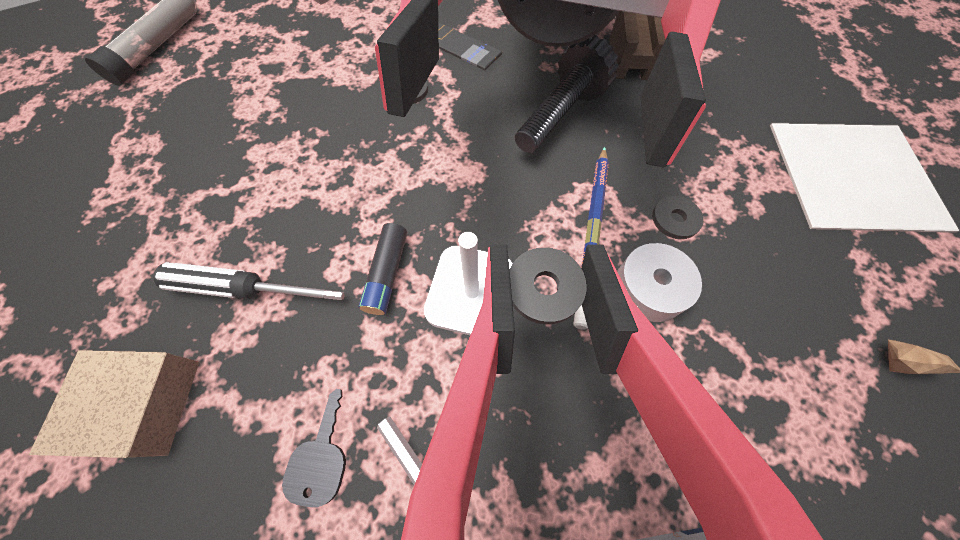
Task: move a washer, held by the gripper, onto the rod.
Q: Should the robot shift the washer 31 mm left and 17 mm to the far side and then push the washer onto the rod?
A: No. Swing the washer's rear end 2.1° to the far side, pivoting on its lower end. Then make that move, and push it straight on.
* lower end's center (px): (544, 287)
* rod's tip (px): (467, 238)
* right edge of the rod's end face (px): (474, 239)
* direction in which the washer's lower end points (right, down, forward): [0.00, 0.38, 0.92]
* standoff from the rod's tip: 2 mm
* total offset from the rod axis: 36 mm
